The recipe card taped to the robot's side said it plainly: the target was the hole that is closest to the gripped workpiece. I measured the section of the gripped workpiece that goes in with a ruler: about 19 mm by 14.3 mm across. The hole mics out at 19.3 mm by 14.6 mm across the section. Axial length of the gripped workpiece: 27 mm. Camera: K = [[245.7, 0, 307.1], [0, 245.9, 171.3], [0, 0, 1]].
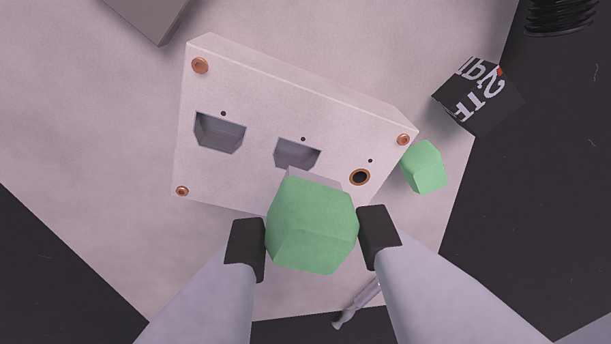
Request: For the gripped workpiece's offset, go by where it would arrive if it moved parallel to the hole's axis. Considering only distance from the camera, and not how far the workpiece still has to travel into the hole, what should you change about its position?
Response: Move it farther from the camera
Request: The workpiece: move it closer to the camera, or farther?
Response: Farther
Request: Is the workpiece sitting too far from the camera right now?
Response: No
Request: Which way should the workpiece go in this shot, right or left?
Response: It should go left.
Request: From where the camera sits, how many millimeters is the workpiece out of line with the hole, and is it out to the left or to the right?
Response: 4 mm, to the right
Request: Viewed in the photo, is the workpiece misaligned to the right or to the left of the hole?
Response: Right
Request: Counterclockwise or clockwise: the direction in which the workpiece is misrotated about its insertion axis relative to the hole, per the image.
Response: clockwise
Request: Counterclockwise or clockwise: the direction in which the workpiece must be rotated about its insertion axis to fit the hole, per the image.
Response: counterclockwise
